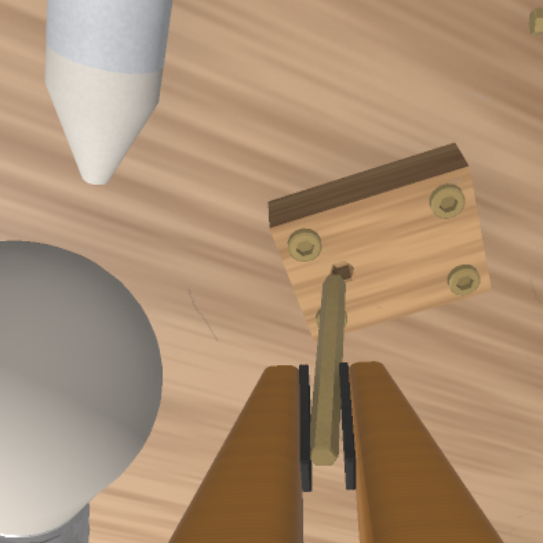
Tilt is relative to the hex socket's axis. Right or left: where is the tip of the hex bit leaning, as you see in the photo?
right

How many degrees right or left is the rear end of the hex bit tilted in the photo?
8° left.

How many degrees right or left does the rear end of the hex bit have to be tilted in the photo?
8° right.

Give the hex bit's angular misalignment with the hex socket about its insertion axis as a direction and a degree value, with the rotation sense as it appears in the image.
clockwise 15 deg

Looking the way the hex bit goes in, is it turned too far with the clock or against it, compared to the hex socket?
With it

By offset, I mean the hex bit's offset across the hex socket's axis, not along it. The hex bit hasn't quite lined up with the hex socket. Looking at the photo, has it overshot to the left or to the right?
It has overshot to the left.
